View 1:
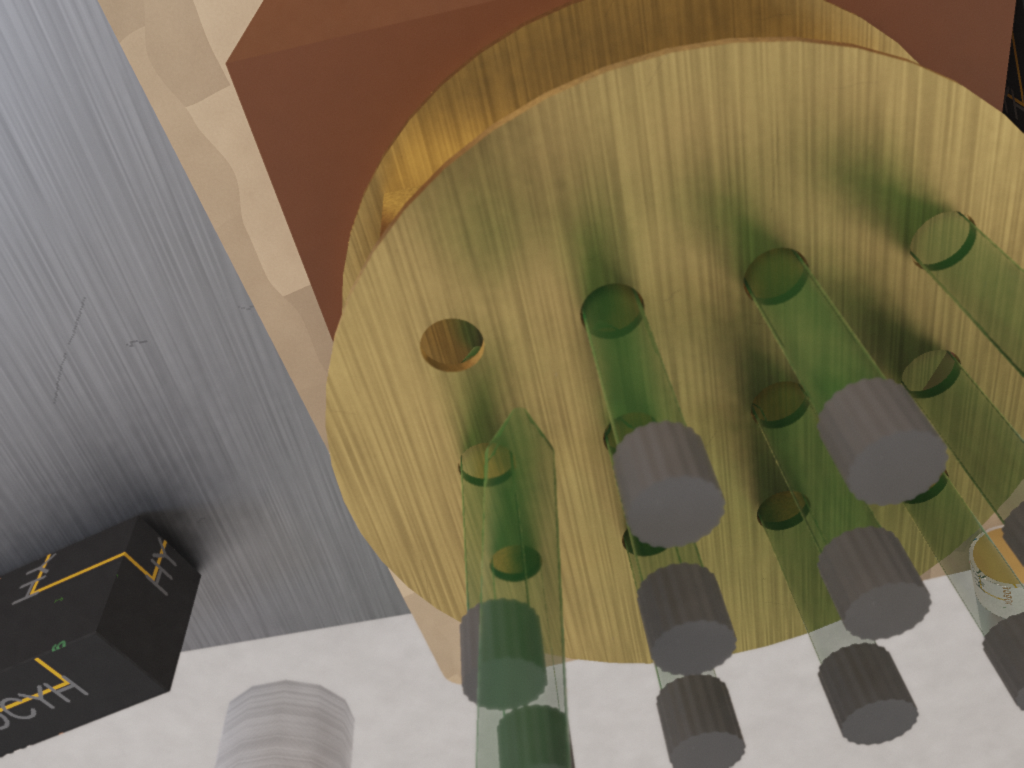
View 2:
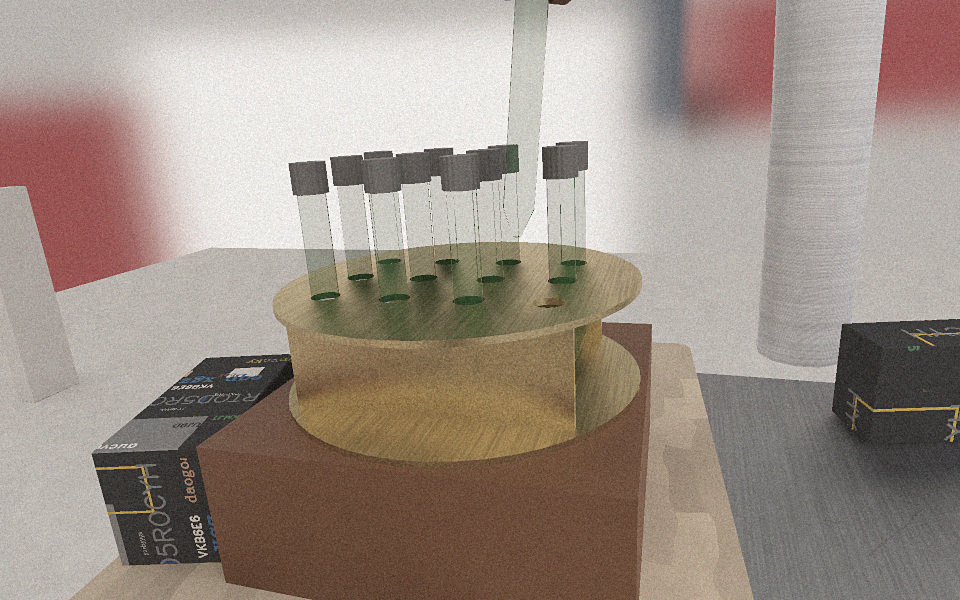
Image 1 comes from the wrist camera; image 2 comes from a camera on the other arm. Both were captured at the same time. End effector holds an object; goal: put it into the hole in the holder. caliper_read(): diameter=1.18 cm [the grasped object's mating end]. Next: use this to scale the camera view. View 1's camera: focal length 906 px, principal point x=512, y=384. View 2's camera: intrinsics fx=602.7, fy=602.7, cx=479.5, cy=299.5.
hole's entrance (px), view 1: x=452, y=345
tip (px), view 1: x=519, y=413
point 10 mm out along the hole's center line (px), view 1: x=453, y=374
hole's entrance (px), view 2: x=548, y=302
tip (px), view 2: x=516, y=236
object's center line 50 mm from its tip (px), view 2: x=525, y=98
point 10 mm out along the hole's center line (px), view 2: x=548, y=277
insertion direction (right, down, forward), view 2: [0.06, 0.96, 0.29]
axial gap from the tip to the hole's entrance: 0.0258 m
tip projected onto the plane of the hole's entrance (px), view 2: x=519, y=301
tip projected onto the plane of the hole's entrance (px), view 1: x=509, y=334
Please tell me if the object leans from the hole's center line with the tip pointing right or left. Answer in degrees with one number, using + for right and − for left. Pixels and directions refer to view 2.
-6
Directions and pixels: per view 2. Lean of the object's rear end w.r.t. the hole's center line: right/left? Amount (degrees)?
right, 6°
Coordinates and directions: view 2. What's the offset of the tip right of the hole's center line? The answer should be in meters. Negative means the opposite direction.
-0.0113
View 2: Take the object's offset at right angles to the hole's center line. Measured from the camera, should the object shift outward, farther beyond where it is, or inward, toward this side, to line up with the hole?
Inward
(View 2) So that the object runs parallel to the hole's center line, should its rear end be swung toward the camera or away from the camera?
toward
